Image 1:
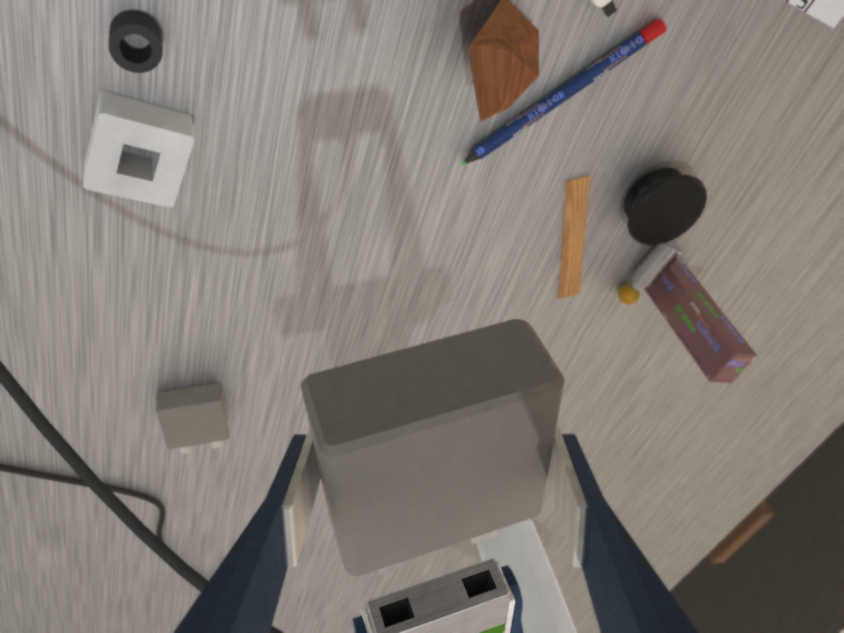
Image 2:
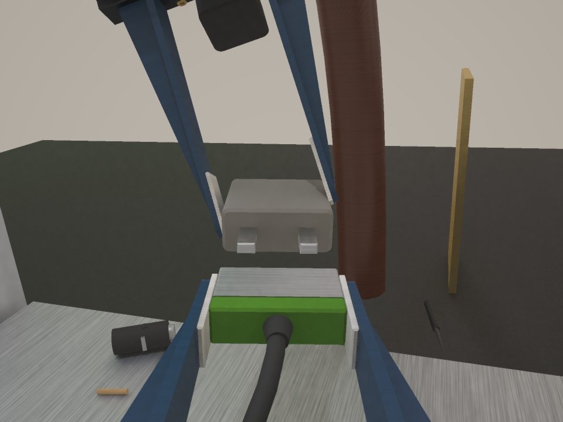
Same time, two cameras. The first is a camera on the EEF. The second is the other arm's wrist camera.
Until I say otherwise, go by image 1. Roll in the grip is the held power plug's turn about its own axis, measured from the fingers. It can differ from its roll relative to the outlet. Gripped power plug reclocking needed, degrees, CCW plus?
-19.6°
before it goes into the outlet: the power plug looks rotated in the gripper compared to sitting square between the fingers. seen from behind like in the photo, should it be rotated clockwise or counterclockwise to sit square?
clockwise
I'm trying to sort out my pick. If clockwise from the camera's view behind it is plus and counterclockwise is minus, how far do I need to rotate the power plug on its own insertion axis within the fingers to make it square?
19.6°
